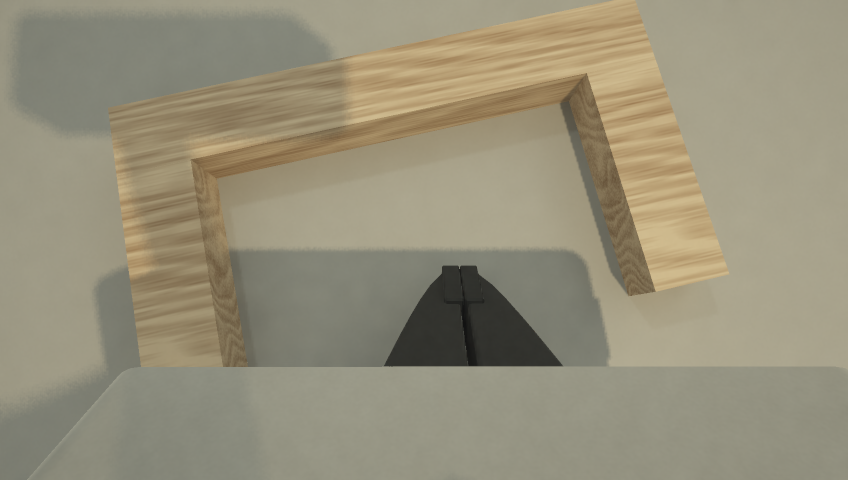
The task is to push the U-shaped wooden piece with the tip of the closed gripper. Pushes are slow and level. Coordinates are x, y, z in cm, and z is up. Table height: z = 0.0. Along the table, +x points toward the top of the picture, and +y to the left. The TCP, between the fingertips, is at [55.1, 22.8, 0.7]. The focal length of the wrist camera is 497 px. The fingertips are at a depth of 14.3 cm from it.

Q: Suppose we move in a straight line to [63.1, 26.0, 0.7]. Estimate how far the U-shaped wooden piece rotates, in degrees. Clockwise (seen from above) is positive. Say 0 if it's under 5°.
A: 0
